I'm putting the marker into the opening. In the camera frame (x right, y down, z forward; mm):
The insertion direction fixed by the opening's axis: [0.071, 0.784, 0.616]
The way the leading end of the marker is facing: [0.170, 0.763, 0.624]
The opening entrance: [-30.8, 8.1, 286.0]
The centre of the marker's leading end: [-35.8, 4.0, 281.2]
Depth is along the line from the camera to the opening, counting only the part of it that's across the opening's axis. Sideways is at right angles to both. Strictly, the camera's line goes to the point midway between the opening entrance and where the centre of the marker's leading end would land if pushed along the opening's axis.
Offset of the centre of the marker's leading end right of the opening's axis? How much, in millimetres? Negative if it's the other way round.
-4.7
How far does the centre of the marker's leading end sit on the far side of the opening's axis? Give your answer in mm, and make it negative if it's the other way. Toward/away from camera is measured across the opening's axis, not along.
-0.4
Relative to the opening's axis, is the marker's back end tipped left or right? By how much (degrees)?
5.8° left
